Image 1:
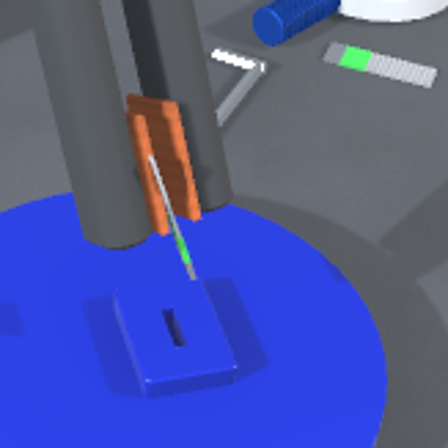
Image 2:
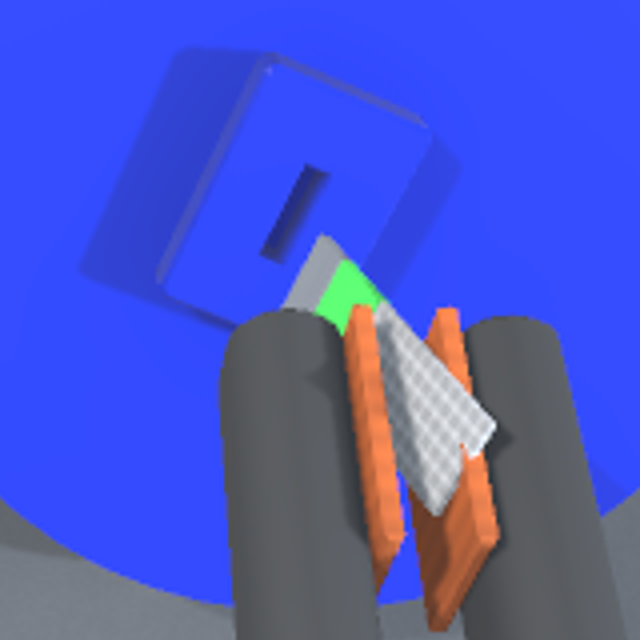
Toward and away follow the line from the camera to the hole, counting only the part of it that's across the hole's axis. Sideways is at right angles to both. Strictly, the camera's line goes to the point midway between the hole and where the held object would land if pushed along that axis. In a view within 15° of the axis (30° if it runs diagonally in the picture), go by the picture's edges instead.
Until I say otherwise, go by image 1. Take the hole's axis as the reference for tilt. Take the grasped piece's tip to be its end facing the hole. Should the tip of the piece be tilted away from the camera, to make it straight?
No
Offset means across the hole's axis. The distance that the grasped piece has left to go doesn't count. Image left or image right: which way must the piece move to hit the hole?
Image left
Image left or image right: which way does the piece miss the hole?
Image right
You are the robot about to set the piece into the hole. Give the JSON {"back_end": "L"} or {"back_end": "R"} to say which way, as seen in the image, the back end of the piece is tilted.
{"back_end": "L"}
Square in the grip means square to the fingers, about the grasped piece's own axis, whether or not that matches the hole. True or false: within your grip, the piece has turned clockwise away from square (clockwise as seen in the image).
True
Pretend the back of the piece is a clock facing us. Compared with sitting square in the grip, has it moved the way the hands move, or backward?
It has moved the way the hands move, 21°.
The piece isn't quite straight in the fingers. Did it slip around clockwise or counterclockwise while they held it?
It slipped around clockwise, 21 degrees.
